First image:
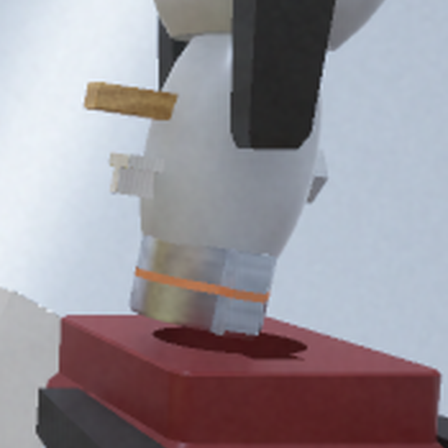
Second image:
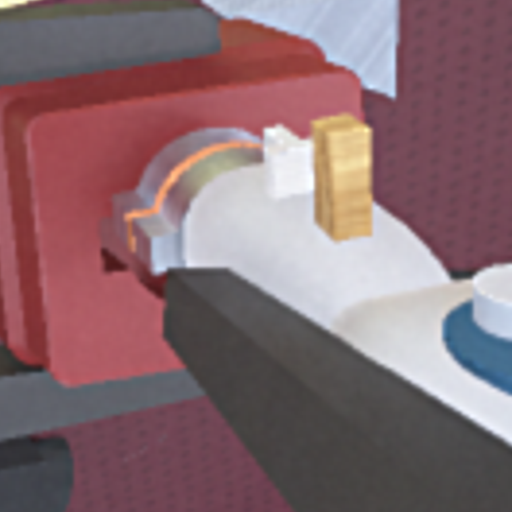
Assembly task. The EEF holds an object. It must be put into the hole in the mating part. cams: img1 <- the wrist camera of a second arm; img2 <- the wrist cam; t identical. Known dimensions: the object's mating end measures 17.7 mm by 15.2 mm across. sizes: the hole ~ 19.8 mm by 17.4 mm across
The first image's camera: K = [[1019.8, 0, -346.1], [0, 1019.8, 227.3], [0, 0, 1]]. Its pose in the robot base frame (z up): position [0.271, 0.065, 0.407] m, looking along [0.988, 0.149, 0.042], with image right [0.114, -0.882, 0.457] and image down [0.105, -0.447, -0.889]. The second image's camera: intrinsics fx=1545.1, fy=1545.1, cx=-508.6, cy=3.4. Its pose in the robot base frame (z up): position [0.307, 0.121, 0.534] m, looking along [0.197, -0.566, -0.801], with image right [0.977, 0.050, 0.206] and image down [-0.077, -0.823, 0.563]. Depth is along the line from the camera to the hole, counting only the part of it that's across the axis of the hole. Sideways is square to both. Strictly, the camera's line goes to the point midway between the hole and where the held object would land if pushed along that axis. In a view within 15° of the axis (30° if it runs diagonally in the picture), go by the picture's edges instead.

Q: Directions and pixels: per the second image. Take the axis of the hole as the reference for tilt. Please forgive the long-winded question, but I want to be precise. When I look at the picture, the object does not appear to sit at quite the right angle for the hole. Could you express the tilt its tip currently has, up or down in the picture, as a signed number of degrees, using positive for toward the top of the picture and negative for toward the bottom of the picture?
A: +8.6°
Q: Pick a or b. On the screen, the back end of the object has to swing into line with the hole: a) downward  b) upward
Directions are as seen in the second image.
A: b
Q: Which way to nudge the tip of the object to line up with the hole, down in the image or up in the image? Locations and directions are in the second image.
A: down
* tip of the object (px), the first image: (192, 322)
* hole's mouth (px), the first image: (227, 339)
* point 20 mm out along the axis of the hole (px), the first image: (236, 183)
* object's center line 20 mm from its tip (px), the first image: (224, 166)
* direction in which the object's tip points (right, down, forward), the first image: [-0.15, 0.98, 0.10]
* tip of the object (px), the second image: (206, 193)
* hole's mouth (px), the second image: (205, 230)
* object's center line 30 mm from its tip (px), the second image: (371, 341)
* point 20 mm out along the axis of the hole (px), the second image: (305, 295)
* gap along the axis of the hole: 2.4 mm
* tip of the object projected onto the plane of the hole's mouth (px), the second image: (195, 186)
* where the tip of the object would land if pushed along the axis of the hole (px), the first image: (191, 340)
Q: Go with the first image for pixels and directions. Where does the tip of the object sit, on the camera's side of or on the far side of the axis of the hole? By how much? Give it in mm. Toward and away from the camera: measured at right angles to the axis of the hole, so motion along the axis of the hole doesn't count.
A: camera's side, 2.9 mm
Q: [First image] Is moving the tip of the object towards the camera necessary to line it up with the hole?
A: no
